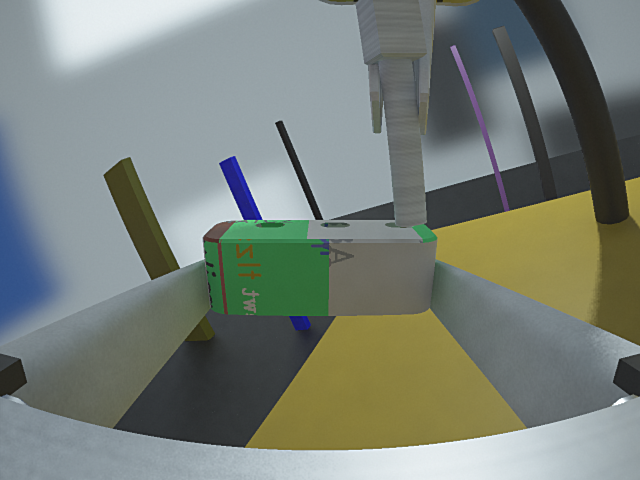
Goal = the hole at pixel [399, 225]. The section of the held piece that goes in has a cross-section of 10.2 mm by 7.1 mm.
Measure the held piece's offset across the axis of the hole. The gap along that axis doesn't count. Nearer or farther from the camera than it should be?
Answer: nearer

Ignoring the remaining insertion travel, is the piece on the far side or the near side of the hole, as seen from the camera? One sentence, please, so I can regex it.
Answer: It is on the near side.

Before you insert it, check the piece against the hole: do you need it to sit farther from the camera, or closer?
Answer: Farther

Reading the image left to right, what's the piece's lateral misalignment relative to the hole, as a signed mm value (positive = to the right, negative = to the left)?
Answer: +4.0 mm

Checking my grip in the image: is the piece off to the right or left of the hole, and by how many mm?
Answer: Right, 4.0 mm

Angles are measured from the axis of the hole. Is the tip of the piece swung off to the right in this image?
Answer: Yes.

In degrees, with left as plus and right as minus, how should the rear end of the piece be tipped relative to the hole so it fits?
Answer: -7.1°

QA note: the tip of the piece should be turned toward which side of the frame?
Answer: Left
